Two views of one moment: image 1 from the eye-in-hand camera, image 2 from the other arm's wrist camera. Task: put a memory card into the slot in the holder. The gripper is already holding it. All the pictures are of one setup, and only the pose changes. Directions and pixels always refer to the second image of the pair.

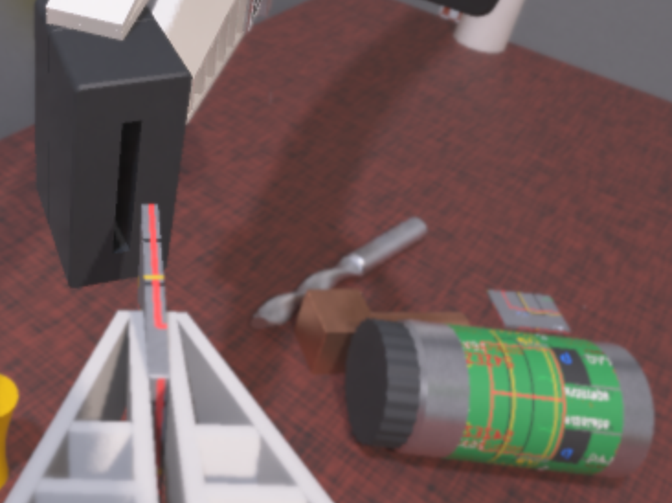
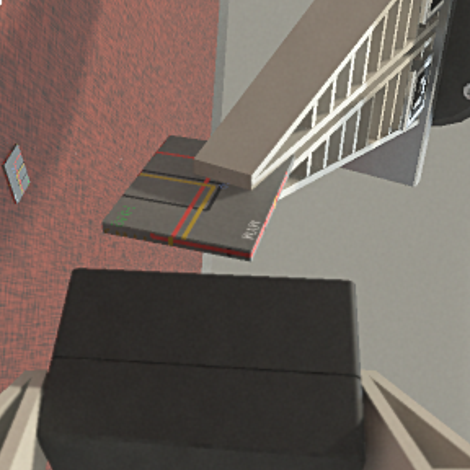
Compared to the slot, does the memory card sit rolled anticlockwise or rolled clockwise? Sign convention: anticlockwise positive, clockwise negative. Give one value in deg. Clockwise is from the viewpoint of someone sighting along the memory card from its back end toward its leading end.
0.0

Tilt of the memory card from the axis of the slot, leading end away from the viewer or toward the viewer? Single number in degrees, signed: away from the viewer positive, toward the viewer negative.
-16.3

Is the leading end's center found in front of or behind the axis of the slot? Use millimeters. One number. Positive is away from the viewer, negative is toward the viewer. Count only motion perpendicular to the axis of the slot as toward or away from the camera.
+0.9

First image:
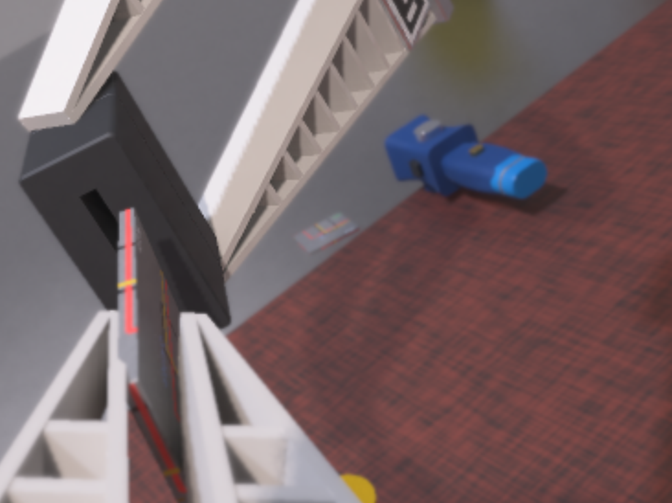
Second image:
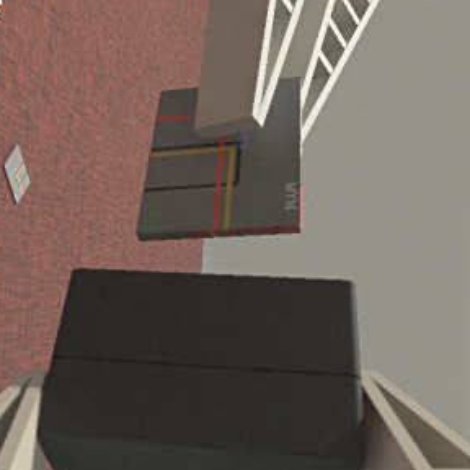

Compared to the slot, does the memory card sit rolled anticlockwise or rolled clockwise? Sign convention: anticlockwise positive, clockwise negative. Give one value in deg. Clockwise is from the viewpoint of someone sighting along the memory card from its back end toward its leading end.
-8.3

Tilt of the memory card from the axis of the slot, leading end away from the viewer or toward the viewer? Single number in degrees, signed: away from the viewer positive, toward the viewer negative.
0.0

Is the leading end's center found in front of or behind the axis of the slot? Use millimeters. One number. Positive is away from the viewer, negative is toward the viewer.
-4.5

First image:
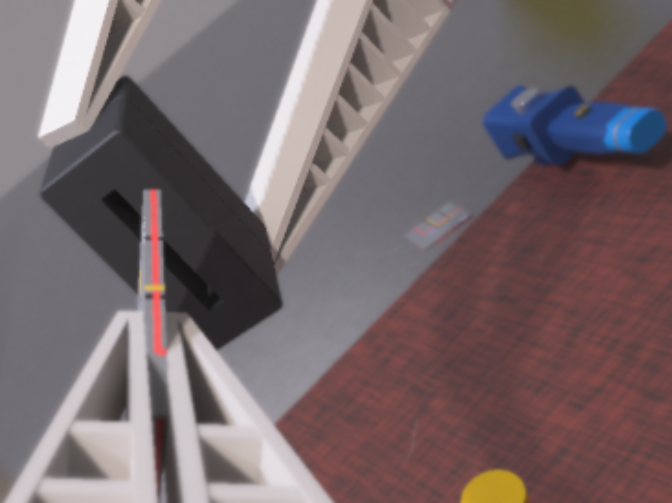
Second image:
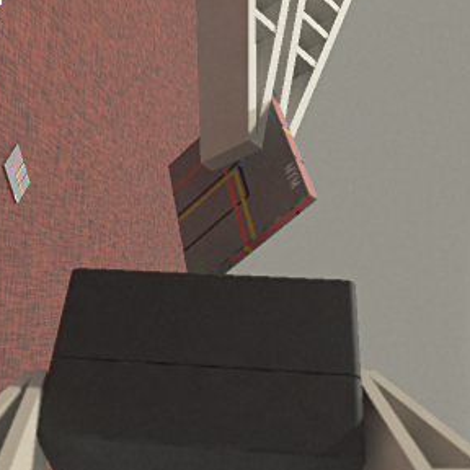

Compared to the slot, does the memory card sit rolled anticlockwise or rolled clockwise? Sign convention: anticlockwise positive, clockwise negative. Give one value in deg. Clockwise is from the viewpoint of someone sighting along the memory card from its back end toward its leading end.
-42.9

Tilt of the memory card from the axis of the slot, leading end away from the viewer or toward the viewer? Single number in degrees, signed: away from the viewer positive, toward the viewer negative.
-9.7

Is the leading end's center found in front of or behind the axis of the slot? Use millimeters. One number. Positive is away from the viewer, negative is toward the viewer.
-1.9

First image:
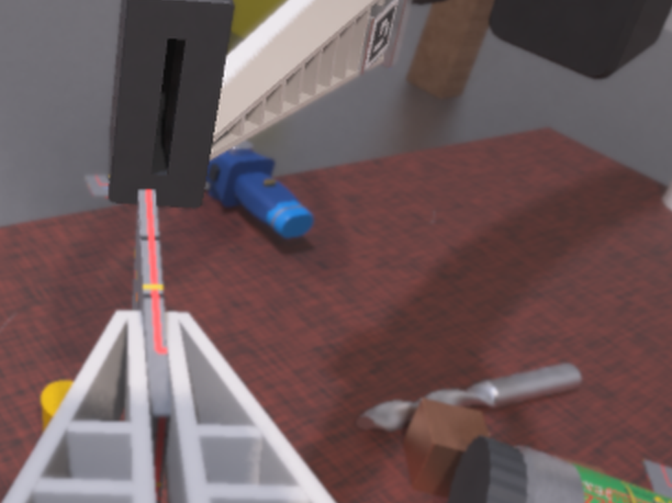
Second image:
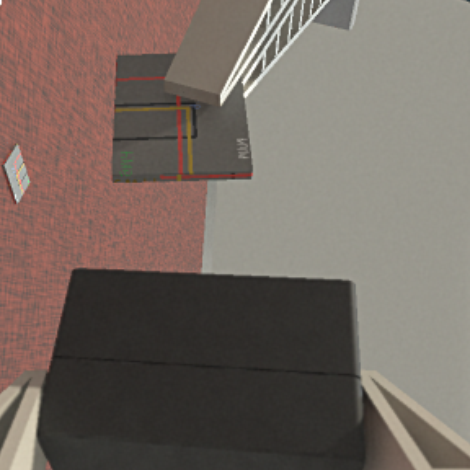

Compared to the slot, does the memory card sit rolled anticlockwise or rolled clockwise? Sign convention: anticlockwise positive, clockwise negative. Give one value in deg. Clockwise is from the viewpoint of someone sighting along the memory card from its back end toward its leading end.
+3.3

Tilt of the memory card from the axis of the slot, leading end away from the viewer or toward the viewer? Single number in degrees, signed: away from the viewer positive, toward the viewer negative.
+0.4

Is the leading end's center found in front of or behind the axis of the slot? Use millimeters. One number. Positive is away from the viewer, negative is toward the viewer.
+4.9
